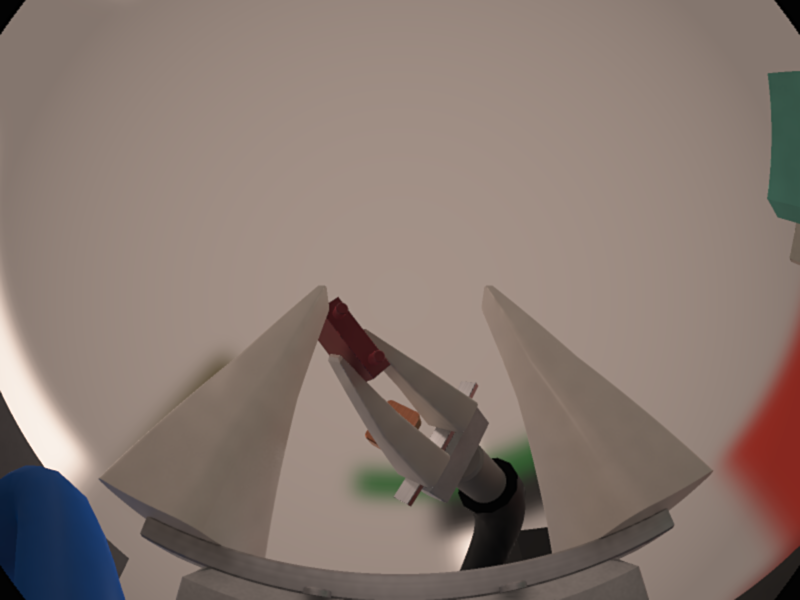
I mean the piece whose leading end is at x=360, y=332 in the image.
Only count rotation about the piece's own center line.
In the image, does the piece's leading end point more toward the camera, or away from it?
toward
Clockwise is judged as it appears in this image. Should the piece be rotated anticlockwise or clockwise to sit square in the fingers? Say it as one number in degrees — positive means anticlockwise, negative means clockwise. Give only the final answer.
+13
